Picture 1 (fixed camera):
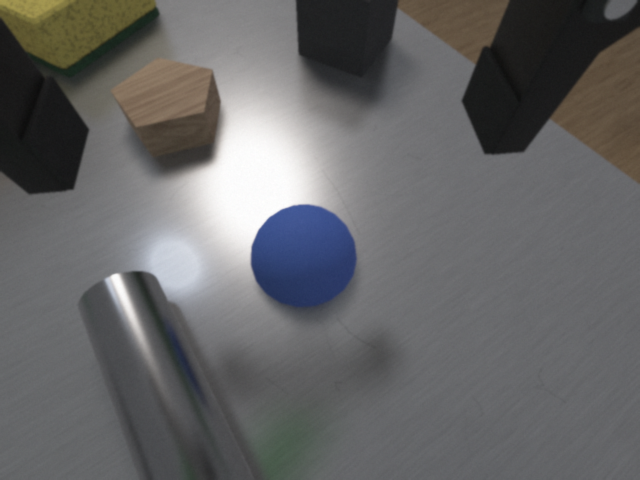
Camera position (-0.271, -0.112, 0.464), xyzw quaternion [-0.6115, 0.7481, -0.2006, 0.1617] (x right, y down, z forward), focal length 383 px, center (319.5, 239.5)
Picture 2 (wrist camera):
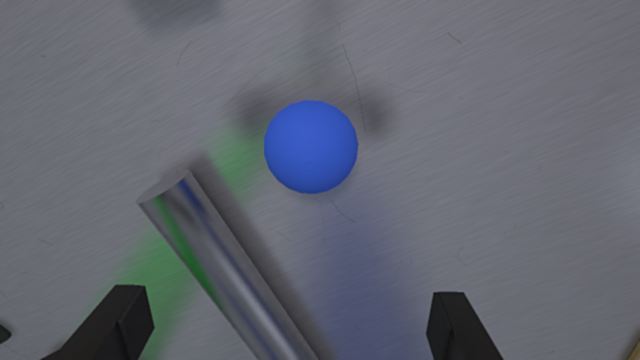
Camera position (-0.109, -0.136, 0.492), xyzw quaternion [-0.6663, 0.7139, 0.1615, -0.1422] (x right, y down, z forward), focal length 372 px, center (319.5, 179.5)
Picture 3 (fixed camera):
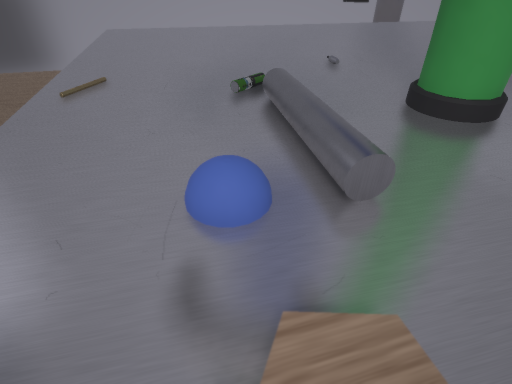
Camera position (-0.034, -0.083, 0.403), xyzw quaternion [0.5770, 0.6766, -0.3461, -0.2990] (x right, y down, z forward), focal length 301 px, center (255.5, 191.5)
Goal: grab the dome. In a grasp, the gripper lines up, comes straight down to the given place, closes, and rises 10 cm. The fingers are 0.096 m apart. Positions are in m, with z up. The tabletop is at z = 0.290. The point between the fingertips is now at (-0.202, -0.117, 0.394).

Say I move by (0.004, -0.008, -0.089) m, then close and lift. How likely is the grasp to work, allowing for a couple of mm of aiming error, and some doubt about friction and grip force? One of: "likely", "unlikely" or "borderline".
unlikely

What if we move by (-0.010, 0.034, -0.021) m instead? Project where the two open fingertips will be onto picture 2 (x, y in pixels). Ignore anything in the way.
(98, 291) and (331, 296)

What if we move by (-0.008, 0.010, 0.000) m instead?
(128, 325) and (399, 331)

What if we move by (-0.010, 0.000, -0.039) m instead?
(192, 260) and (406, 265)

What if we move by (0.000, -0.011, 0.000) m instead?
(182, 305) and (461, 311)

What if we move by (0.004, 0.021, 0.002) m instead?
(84, 305) and (368, 311)

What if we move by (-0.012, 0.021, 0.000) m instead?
(102, 335) and (368, 341)

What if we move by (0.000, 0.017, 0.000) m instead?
(103, 309) and (380, 315)
